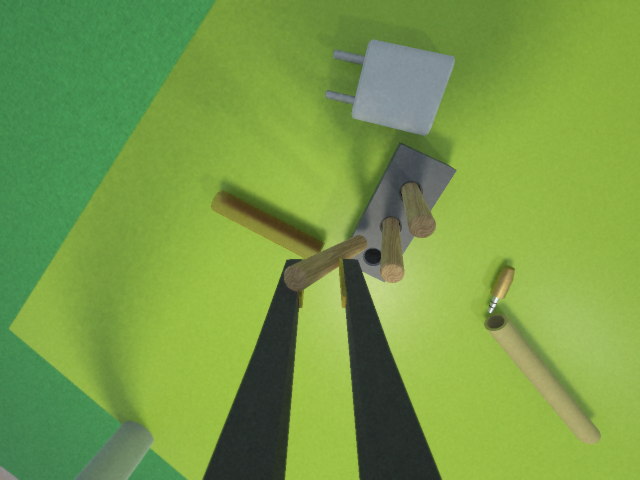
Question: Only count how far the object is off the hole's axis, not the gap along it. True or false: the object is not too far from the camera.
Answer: True
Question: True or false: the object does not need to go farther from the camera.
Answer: False
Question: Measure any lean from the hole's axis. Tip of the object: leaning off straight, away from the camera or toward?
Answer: Away
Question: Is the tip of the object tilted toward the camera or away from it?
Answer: away
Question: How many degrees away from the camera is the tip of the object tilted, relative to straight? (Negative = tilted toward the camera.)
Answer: 10°
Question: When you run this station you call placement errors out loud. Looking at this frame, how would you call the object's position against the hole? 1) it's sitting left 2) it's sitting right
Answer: 1
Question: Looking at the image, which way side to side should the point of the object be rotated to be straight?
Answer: Left
